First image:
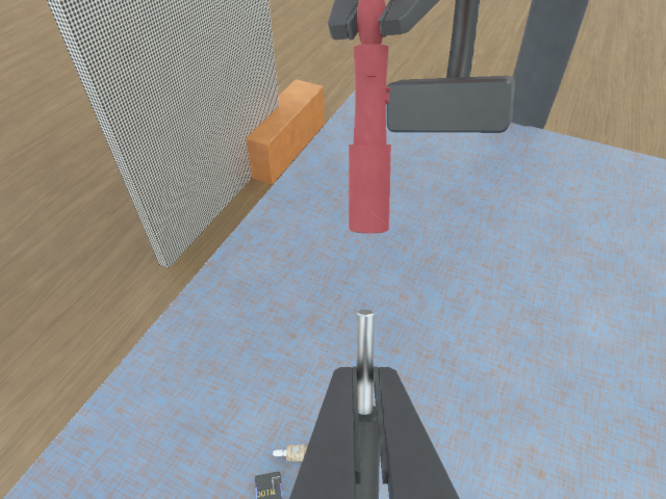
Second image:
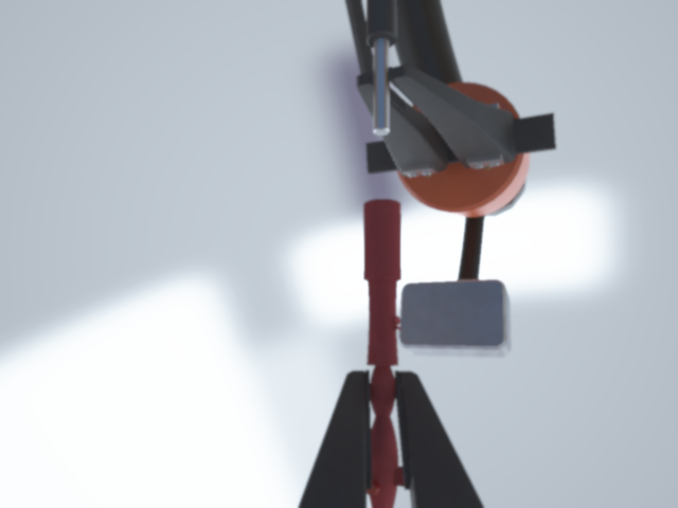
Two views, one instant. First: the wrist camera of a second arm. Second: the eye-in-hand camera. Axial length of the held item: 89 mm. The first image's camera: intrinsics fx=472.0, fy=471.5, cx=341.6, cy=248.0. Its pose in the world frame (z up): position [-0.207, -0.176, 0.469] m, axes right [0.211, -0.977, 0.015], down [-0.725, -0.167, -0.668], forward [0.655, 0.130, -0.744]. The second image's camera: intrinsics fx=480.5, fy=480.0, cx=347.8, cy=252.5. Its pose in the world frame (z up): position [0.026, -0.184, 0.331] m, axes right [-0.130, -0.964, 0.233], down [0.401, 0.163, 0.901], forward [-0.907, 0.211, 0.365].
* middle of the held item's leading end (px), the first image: (368, 229)
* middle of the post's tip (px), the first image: (365, 312)
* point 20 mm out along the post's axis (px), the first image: (366, 245)
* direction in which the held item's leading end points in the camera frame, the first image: [0.00, 0.97, 0.23]
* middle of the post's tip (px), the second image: (381, 132)
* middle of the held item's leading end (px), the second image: (382, 203)
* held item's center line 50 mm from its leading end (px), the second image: (382, 371)
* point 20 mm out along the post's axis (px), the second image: (381, 192)
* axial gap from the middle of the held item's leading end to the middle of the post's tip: 24.0 mm
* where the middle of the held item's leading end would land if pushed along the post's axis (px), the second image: (382, 130)
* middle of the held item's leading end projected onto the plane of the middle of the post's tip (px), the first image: (367, 310)
